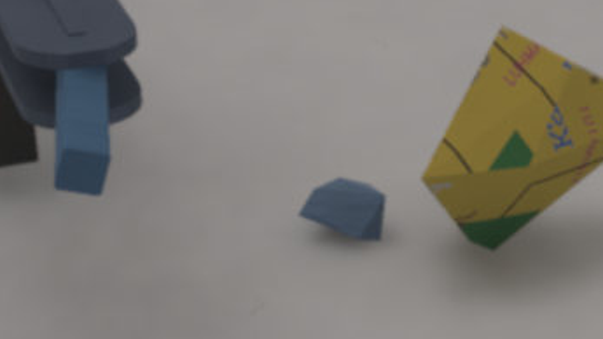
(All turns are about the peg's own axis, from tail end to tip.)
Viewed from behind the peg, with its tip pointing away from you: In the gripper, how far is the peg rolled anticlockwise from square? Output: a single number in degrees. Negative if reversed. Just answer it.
17.0
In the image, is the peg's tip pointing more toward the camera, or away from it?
Toward
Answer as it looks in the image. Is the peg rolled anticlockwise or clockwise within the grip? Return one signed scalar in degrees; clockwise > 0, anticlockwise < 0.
17.0
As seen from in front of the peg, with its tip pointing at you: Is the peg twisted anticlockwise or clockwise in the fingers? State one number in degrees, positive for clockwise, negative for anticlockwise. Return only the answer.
17.0
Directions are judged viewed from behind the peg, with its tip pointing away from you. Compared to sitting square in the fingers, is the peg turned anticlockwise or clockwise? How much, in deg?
Anticlockwise, 17.0°
